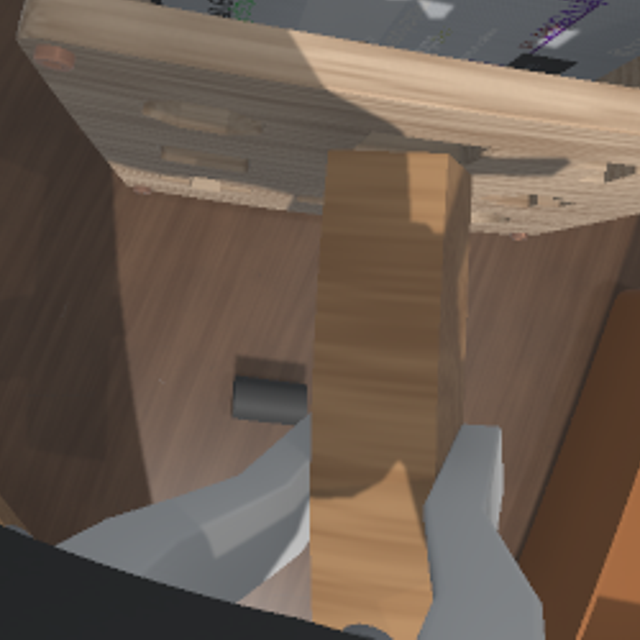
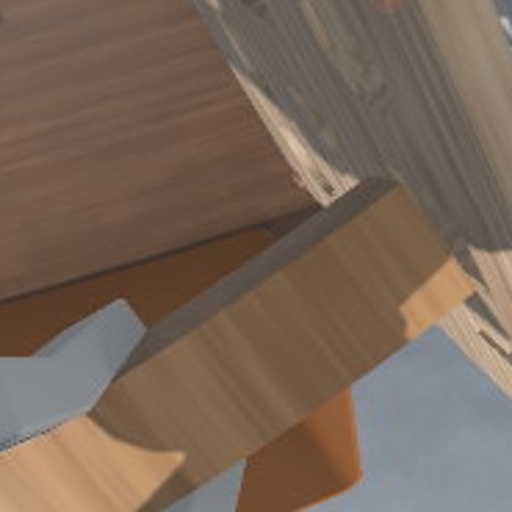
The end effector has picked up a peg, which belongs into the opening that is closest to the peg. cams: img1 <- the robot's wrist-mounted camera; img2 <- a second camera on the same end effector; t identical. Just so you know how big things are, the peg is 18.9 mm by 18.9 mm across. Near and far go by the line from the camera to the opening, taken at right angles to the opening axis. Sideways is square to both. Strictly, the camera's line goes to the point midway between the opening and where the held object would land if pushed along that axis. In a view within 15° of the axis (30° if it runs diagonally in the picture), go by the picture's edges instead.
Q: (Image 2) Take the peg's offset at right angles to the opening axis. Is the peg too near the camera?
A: Yes
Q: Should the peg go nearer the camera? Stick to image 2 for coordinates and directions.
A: No
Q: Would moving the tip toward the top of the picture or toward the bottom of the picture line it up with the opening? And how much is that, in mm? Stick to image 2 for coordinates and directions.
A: Down, 1.8 mm
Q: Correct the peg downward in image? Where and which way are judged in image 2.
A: Yes
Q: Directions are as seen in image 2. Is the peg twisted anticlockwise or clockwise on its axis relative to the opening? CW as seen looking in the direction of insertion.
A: Anticlockwise
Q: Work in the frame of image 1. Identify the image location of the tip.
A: [404, 163]
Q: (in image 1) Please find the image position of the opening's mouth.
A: [420, 152]
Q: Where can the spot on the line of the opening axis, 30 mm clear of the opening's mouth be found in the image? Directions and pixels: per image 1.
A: [409, 338]
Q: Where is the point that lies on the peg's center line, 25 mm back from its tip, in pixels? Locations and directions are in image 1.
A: [394, 320]
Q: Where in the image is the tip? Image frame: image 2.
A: [420, 229]
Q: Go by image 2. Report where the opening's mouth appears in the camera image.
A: [438, 231]
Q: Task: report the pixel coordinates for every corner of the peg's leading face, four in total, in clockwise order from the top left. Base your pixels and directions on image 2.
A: [368, 175], [401, 182], [477, 289], [435, 269]
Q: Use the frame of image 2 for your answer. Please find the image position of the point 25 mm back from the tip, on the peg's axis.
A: [281, 330]
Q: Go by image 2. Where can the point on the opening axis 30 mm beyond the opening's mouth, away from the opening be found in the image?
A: [274, 351]
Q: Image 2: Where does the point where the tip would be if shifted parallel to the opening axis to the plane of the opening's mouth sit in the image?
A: [432, 220]
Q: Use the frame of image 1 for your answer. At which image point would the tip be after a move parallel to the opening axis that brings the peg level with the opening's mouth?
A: [405, 150]
